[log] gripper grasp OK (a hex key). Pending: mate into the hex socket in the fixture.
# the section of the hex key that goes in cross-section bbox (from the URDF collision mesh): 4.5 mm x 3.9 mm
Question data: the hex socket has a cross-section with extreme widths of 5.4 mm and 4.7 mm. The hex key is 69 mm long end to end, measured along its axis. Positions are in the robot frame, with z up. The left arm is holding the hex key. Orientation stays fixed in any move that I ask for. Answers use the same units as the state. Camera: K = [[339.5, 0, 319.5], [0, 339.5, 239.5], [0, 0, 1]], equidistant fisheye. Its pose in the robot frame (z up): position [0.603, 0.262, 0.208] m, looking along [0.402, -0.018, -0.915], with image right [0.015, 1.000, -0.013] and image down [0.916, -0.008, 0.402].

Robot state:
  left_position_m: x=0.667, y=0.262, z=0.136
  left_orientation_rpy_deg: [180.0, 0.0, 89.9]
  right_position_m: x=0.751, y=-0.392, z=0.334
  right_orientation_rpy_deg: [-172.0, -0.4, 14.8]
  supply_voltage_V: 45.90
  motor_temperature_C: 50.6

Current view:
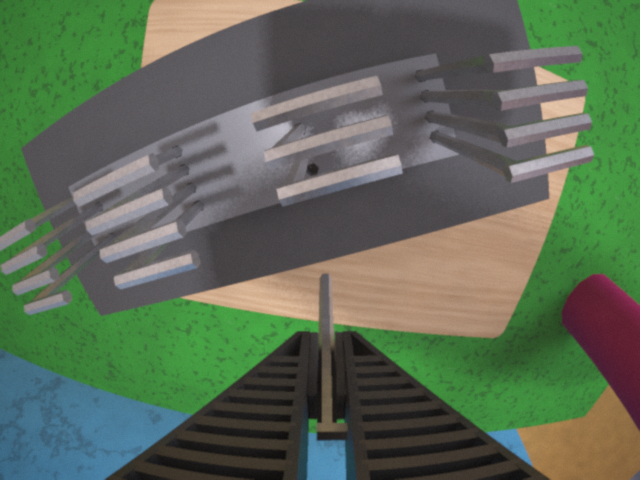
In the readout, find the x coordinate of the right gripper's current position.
0.751
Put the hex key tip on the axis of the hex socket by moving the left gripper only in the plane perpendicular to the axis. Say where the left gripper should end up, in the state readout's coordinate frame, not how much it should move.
x=0.630, y=0.257, z=0.136
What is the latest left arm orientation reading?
[180.0, 0.0, 89.9]
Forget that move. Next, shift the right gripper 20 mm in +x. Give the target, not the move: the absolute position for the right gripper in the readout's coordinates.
x=0.771, y=-0.392, z=0.334
